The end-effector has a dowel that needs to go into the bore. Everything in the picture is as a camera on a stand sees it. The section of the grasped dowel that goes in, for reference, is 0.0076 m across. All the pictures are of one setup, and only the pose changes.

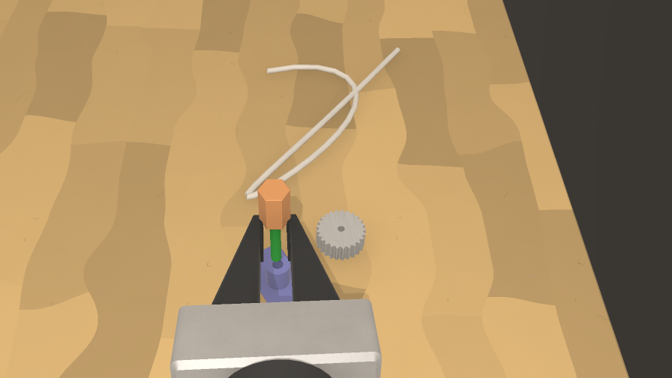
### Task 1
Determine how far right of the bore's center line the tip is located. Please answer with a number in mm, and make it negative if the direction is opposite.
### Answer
-1.0
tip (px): [276, 257]
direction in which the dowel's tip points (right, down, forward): [-0.04, 0.65, 0.76]

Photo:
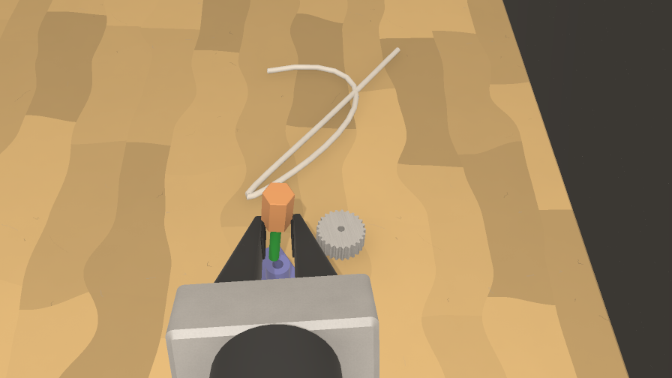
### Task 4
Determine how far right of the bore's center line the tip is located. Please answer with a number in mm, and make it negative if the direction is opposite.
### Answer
-2.7
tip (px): [273, 257]
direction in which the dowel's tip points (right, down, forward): [-0.11, 0.62, 0.78]

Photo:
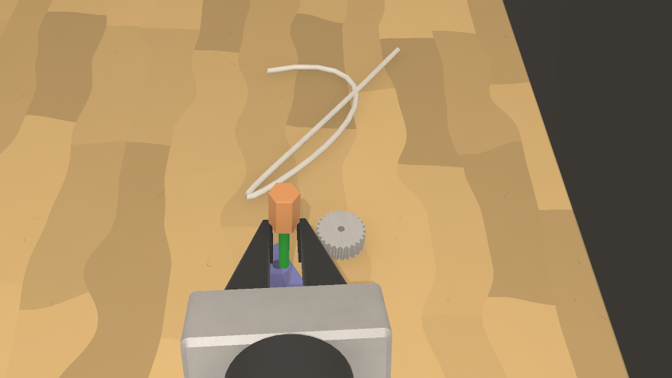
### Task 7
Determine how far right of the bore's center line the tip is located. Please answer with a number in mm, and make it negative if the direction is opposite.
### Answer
4.5
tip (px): [283, 264]
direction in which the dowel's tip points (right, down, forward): [-0.06, 0.70, 0.71]

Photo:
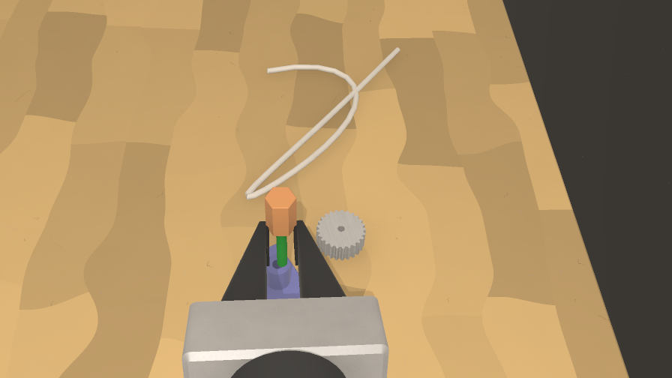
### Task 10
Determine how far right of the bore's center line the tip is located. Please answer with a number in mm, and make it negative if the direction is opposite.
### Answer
3.3
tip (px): [282, 262]
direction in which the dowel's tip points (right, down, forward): [-0.04, 0.65, 0.76]

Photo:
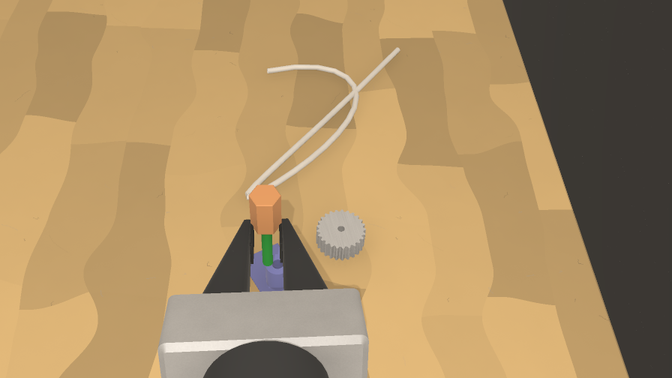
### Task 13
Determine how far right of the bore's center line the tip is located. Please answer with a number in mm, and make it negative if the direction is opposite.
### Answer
-7.2
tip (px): [267, 262]
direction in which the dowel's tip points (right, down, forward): [-0.05, 0.65, 0.75]
